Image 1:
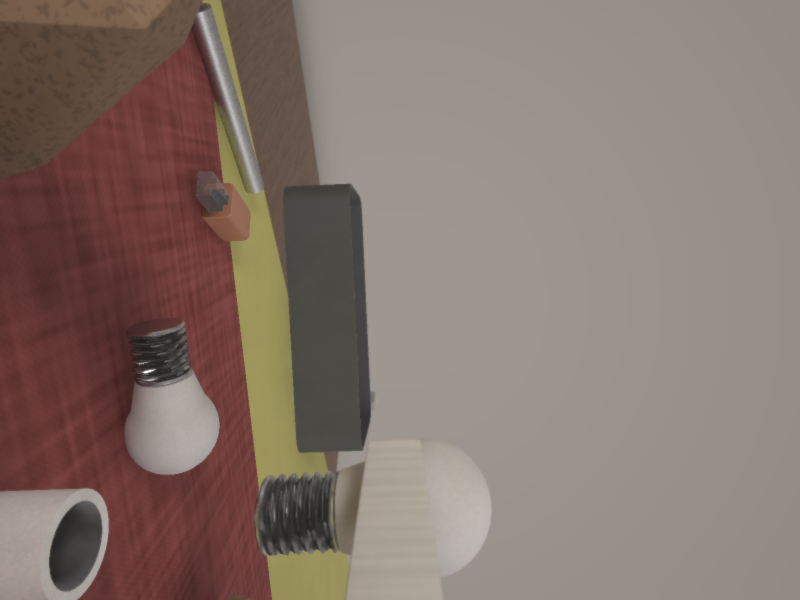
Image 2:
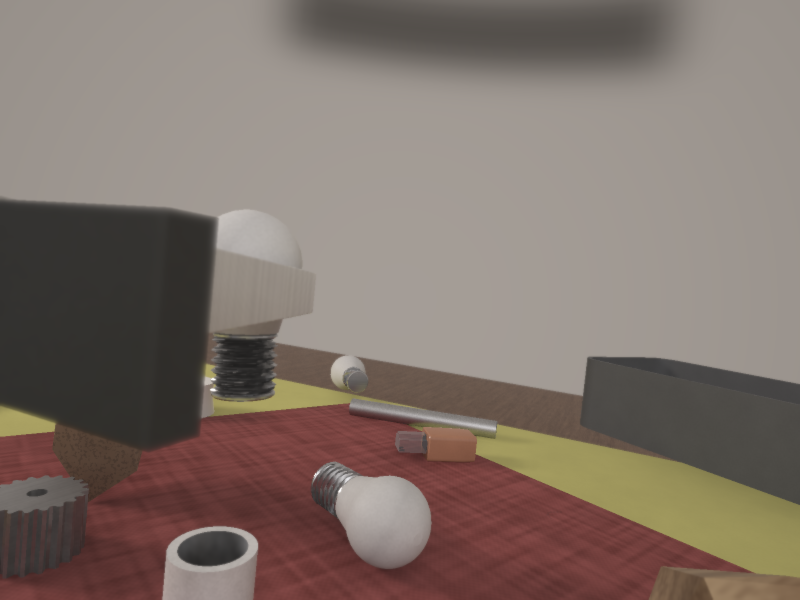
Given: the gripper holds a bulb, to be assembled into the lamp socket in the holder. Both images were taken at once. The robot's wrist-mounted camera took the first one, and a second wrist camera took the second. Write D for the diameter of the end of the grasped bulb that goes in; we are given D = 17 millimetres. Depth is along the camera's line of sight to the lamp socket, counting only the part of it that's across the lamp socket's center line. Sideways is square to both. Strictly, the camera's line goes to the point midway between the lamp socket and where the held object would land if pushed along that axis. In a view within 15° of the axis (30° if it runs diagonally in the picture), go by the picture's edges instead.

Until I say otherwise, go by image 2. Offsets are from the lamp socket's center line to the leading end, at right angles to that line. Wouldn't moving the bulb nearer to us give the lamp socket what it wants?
Yes
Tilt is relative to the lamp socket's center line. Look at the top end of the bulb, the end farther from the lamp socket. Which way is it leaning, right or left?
Left
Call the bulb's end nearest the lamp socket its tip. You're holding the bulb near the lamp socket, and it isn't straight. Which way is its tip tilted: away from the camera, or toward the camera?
toward
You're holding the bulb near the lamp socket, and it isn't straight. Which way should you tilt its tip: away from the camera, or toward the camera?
away
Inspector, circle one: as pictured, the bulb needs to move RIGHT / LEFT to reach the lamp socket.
Left
